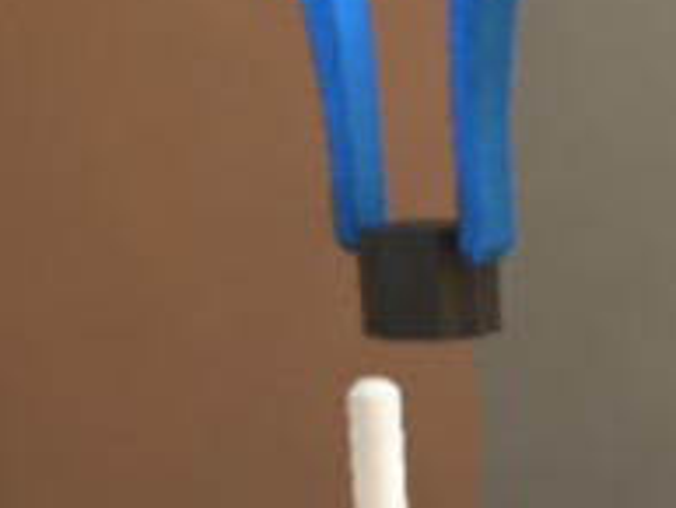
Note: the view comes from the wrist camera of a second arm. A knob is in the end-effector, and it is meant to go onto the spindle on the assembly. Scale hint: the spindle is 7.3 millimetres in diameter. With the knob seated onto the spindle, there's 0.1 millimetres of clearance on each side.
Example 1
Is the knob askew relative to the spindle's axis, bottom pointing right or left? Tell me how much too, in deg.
1° right
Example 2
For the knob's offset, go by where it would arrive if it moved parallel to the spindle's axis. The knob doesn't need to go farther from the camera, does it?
No, it doesn't.
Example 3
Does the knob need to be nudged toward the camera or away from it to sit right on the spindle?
Toward it
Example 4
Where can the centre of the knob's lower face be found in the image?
[433, 332]
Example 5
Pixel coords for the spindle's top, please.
[372, 381]
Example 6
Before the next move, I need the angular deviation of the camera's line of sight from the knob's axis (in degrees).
82
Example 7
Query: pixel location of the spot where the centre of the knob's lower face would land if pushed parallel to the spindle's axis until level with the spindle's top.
[434, 369]
